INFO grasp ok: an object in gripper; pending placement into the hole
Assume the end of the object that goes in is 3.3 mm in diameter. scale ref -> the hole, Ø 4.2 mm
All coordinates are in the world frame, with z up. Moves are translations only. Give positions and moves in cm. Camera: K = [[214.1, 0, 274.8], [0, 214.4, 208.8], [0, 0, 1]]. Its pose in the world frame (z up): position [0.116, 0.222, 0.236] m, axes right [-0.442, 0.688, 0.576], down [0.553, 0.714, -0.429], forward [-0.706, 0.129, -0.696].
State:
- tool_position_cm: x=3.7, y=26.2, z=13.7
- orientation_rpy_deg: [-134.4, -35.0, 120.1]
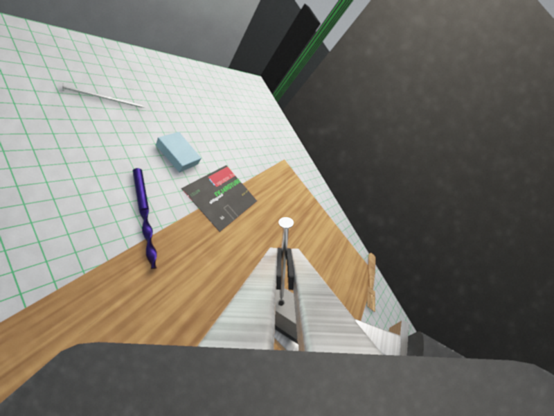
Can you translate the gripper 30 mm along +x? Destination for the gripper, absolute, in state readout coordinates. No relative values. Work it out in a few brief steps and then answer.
Now at x=3.7, y=26.2, z=13.7
Move by x=3.0, y=0.0, z=0.0
x: 3.7 + 3.0 = 6.7
y: 26.2 + 0.0 = 26.2
z: 13.7 + 0.0 = 13.7
So: x=6.7, y=26.2, z=13.7
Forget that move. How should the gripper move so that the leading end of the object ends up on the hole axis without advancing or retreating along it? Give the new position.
x=3.9, y=26.2, z=13.7
